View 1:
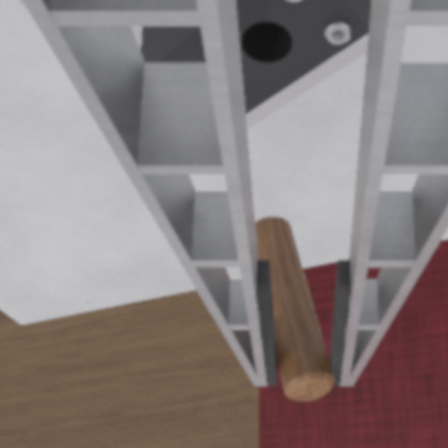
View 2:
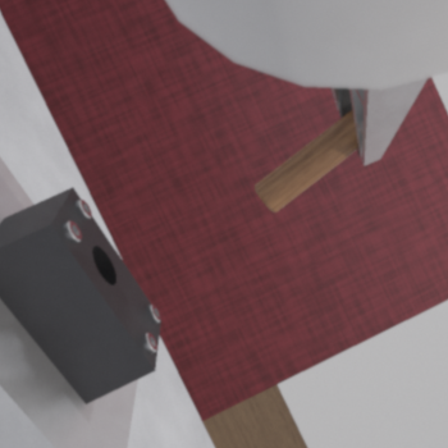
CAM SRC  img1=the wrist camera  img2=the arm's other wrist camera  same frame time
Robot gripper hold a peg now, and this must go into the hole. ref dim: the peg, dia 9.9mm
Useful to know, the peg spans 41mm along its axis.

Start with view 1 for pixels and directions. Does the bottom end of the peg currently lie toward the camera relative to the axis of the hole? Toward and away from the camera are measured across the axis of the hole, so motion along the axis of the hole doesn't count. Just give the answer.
No

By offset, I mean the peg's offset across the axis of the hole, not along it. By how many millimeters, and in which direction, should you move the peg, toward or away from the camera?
6.0 mm toward the camera

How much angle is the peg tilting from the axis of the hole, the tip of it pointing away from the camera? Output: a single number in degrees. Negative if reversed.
6.3

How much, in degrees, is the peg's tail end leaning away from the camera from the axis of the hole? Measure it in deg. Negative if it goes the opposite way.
-6.3
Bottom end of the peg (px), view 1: [268, 230]
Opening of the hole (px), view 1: [266, 42]
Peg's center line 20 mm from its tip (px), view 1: [288, 305]
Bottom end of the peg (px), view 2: [263, 200]
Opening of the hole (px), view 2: [104, 265]
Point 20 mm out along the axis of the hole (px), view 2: [173, 233]
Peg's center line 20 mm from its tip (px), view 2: [318, 157]
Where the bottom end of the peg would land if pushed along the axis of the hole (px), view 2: [114, 269]
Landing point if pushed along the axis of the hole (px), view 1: [267, 63]
